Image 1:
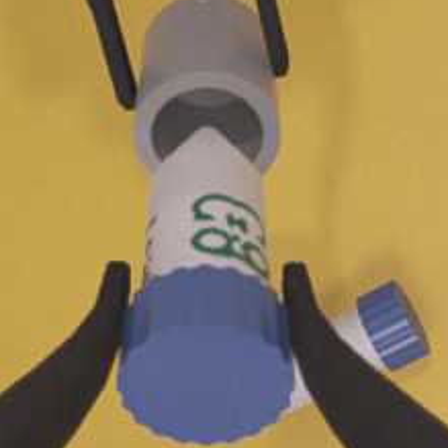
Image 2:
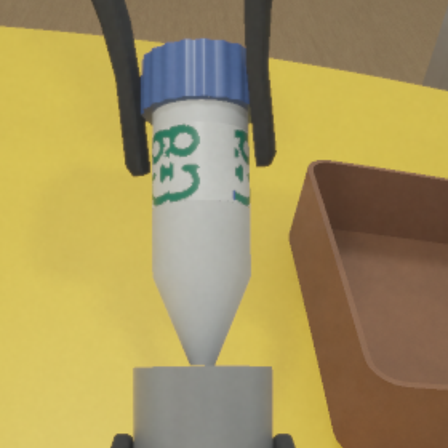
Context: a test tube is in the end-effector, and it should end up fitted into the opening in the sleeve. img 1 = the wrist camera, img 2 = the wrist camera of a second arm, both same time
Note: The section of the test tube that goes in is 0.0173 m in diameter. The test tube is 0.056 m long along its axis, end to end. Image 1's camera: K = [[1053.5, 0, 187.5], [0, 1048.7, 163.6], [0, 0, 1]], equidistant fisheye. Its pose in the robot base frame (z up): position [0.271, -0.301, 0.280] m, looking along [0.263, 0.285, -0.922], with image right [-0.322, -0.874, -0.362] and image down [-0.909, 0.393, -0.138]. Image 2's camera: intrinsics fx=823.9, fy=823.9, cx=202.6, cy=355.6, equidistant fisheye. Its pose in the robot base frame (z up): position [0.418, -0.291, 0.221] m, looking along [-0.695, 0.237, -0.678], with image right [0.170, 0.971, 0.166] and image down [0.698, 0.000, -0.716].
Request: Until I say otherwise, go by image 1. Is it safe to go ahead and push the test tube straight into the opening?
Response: Yes. It's lined up and straight, so guide it straight in.
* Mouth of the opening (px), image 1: (207, 136)
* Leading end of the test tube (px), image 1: (207, 137)
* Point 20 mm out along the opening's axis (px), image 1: (206, 209)
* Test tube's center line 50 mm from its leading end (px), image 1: (205, 354)
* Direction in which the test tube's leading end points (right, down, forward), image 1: [0.02, -0.56, 0.83]
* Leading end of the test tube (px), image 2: (202, 365)
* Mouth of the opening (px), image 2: (202, 367)
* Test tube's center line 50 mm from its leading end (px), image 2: (200, 91)
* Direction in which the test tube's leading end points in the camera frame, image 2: [0.01, 1.00, -0.03]
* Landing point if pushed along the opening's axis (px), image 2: (202, 367)
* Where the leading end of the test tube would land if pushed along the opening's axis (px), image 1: (207, 136)
